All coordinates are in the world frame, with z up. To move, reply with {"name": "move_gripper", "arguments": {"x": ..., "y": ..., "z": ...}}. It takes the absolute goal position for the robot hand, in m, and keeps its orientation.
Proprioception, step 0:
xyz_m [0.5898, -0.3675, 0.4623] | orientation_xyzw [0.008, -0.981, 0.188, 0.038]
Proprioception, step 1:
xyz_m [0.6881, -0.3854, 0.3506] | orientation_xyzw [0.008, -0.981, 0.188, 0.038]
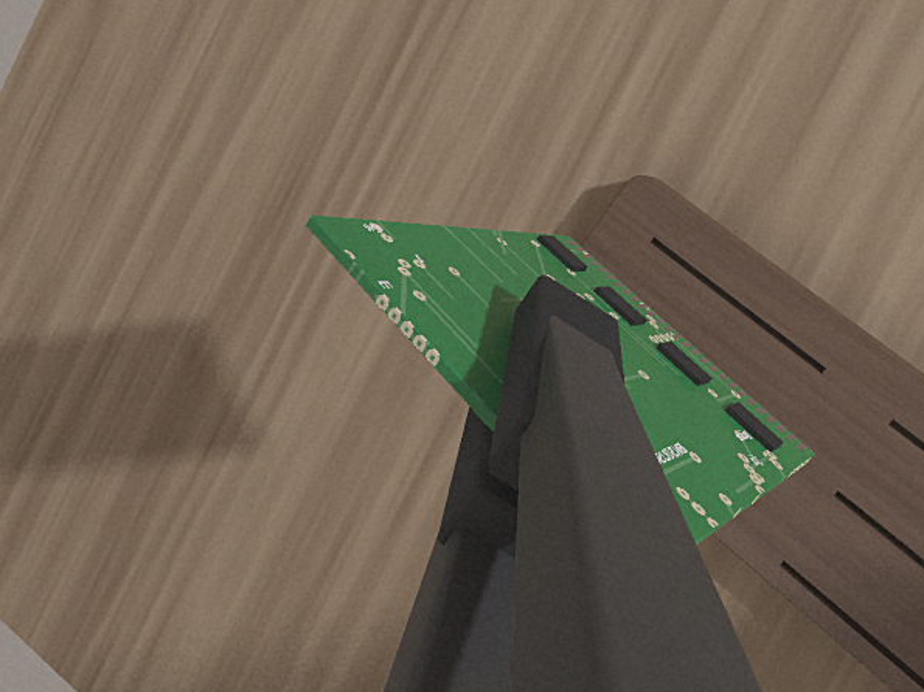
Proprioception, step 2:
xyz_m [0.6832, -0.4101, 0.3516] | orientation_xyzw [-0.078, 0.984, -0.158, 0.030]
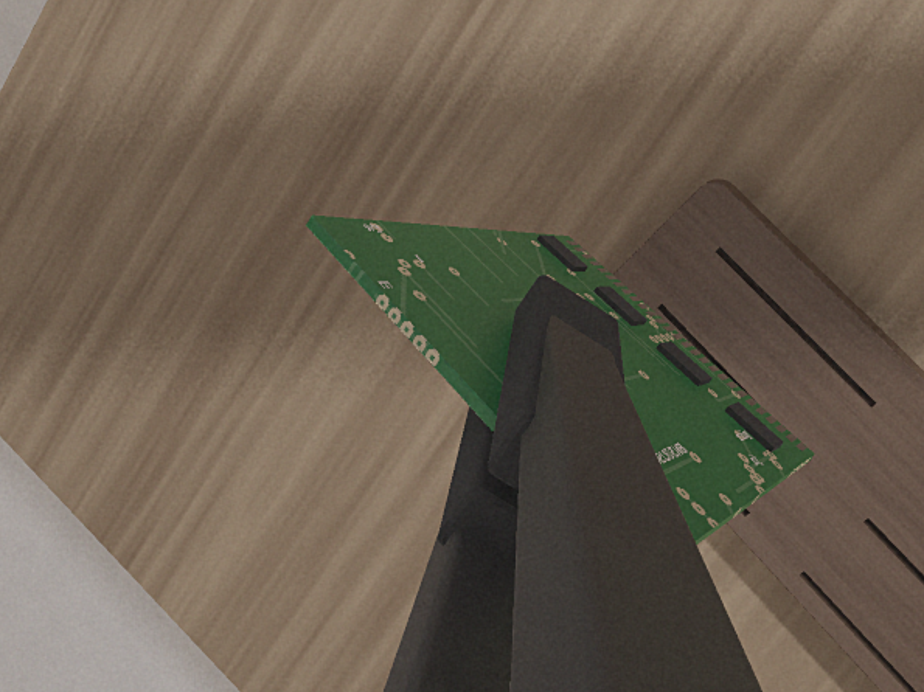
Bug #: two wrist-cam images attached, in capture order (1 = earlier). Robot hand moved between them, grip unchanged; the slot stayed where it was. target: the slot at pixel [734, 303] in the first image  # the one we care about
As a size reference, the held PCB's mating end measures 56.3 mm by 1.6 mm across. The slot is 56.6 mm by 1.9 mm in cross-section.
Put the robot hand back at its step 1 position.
{"name": "move_gripper", "arguments": {"x": 0.6881, "y": -0.3854, "z": 0.3506}}
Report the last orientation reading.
[-0.078, 0.984, -0.158, 0.030]
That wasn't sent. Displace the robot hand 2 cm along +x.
{"name": "move_gripper", "arguments": {"x": 0.7032, "y": -0.4101, "z": 0.3516}}
